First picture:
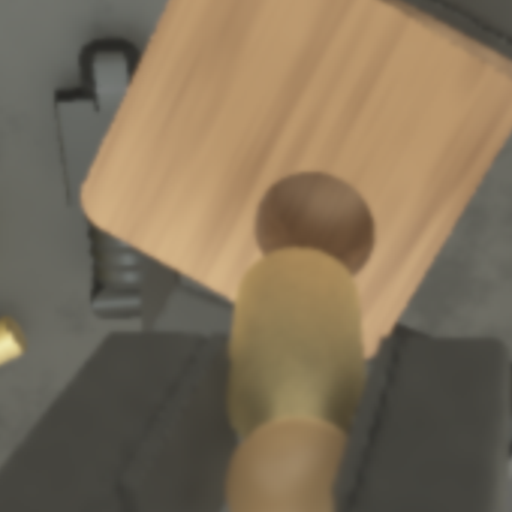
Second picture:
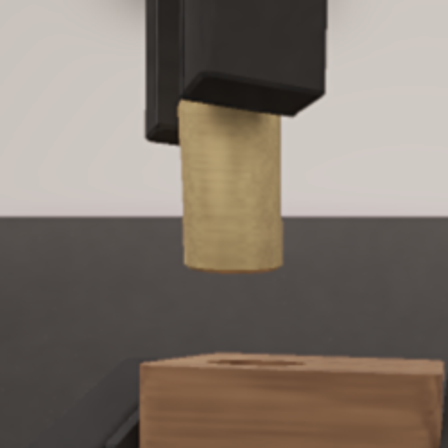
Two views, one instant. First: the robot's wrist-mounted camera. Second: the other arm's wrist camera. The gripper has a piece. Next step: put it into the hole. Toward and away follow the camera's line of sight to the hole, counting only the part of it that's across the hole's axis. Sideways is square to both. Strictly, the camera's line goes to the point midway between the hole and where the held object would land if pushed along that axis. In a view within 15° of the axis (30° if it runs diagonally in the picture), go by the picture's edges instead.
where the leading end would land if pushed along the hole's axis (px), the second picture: (232, 362)
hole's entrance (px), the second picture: (256, 362)
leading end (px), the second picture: (234, 267)
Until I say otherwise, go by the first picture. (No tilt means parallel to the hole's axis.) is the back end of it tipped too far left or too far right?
right
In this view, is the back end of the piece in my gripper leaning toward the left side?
No
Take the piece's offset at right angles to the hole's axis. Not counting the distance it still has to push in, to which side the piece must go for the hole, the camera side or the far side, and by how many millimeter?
To the camera side, 2.8 mm.
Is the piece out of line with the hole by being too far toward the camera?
No
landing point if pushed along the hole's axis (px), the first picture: (319, 259)
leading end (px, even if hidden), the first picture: (298, 301)
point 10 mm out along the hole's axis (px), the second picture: (257, 291)
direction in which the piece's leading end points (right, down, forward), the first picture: [-0.12, -0.49, 0.86]
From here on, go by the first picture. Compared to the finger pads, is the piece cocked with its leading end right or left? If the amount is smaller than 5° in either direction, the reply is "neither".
left
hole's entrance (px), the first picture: (314, 230)
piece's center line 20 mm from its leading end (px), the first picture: (297, 399)
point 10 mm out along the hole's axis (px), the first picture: (298, 261)
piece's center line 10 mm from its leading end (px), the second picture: (232, 192)
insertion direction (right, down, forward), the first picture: [0.06, -0.41, 0.91]
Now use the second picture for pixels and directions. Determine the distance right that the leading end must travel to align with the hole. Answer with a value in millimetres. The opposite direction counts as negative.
3.2
